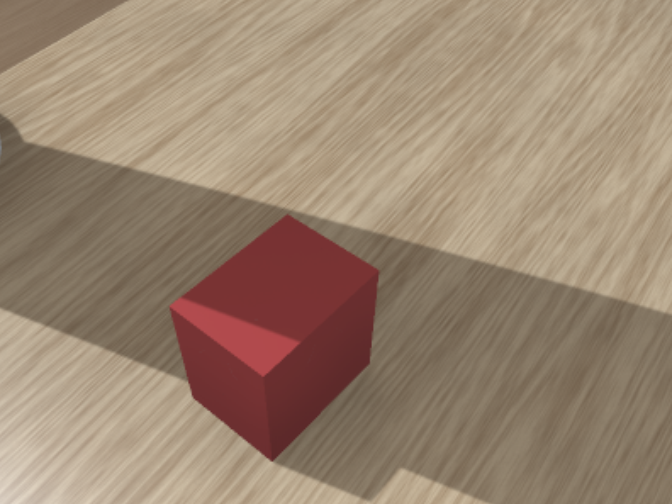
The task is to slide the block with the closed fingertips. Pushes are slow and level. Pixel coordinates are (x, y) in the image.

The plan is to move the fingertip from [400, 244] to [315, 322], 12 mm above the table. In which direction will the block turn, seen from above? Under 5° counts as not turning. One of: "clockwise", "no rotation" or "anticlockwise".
no rotation
